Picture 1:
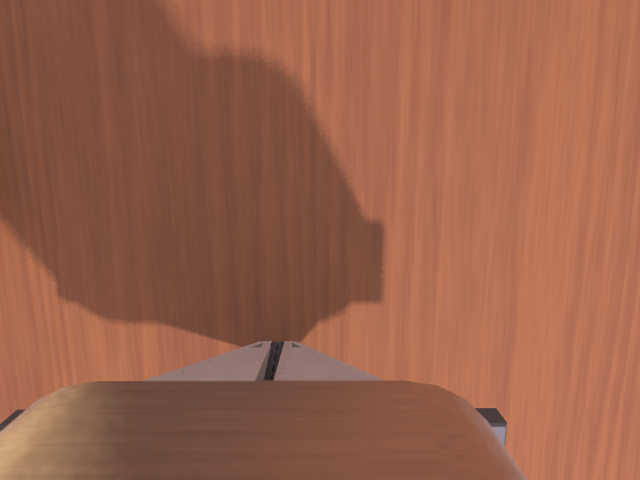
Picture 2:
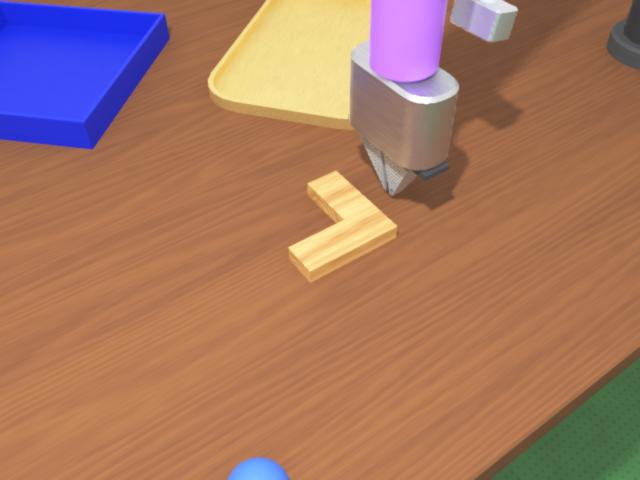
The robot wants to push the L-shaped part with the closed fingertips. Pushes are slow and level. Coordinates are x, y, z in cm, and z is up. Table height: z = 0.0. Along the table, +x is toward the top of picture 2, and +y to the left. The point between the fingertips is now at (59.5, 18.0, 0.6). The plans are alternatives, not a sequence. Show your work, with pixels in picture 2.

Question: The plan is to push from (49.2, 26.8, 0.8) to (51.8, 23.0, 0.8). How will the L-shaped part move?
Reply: Center of mass: (342, 225)
Path: (282, 282) to (334, 255)
Looking along the push, its line passes 2.4 cm right of the center of mass.
Pushing on the right turns it counterclockwise.
Answer: It slides, and turns counterclockwise by about 10° (seen from above).

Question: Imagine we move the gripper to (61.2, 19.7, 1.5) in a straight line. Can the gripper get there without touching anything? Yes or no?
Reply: Path of the gripper's tip: (392, 190) to (371, 168)
Height above the table: 0.6 cm to 1.5 cm
Nothing is in the way.
Answer: Yes

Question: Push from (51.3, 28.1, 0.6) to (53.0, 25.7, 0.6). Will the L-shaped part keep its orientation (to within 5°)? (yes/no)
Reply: Center of mass: (342, 225)
Path: (266, 262) to (299, 245)
The line of the push goes through the center of mass.
That leaves almost no lever to turn it.
Answer: yes
